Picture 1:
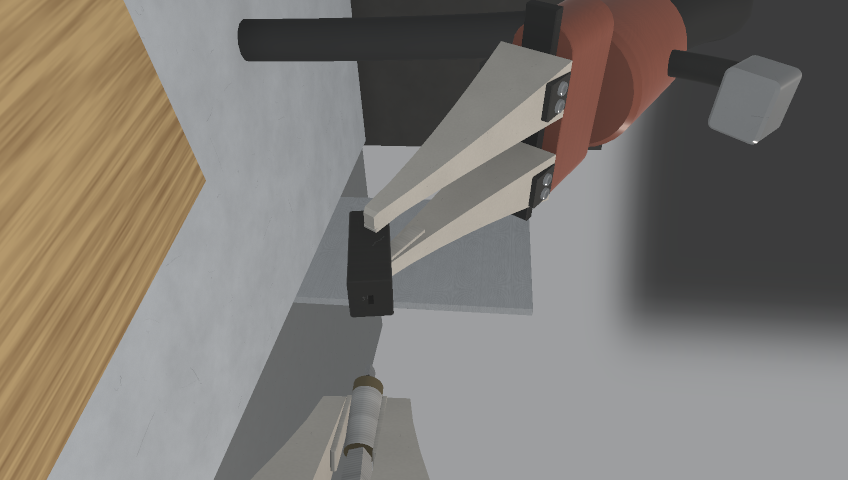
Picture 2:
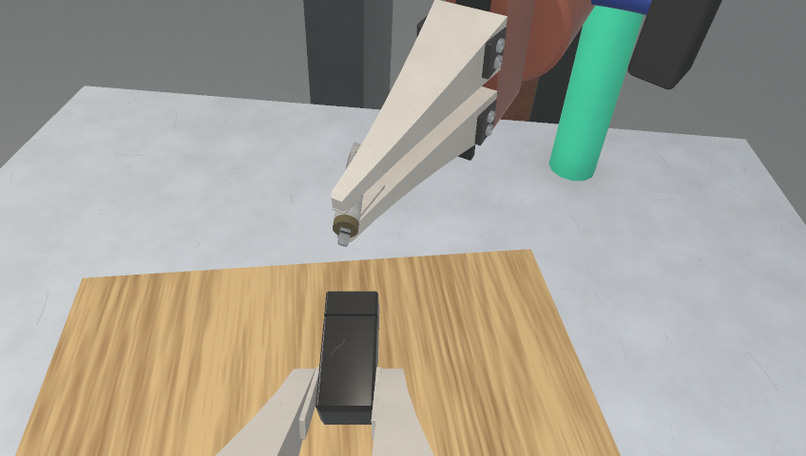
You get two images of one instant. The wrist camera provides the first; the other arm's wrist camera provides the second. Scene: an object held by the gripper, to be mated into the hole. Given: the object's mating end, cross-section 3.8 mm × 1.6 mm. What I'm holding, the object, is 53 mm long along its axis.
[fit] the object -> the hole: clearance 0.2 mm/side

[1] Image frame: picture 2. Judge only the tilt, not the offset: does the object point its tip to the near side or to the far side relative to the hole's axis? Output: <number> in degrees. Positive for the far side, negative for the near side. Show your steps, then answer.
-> Tip at (342,245)
50 mm back along its center line: (357,152)
If it were straight, that would be at (350,143)
The difference has a component of 7.9 px to the far side
At about 1.72 px/mm, that's 7.9 / 1.72 = 4.6 mm
Its back end leans asin(4.6 / 50) = 5° that way, so its tip points to the near side
So: -5

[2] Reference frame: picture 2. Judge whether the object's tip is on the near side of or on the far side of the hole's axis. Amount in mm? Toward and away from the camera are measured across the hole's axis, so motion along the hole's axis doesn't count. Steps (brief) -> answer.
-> Picture 2: tip at (342,245), hole at (353,301)
Picture 1: tip at (370,366), hole at (370,299)
Let g be the gap along the axis, d the offset away from picture 2's camera, and s the offset to the right in picture 2
s ≈ -4.9 mm
In picture 2 it looks 19.4 mm out along the axis: 0.88 g - 0.48 d - 0.01 s = 19.4
In picture 1 it looks -0.1 mm across the axis (right is positive): -0.99 d - 0.17 s = -0.1
Solving: g = 22.5 mm, d = 0.9 mm
So: far side, 0.9 mm

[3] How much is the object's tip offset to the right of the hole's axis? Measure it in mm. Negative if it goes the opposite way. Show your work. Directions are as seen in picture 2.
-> Tip at (342,245), hole at (353,301)
Gap along the axis ≈ 22.5 mm
Pushed straight in, it lands at (338,302)
Its miss has a component of 15.1 px left
Scale that way ≈ 3.07 px/mm
Offset = 15.1 / 3.07 = 4.9 mm
So: -4.9

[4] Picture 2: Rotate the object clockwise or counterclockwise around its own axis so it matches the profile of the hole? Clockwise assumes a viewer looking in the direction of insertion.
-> clockwise

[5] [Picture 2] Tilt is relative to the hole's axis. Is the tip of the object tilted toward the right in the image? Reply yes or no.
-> no

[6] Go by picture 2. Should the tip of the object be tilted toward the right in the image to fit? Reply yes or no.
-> yes

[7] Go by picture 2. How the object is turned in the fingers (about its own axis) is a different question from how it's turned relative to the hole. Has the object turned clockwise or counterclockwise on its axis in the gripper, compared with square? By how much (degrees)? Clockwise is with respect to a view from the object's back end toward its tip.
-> counterclockwise, 22°
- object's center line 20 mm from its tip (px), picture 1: (363,424)
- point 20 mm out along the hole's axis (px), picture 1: (371,348)
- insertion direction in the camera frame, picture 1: [-0.07, -0.64, 0.76]
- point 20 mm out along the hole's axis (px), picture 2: (356,250)
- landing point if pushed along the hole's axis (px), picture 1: (370,310)
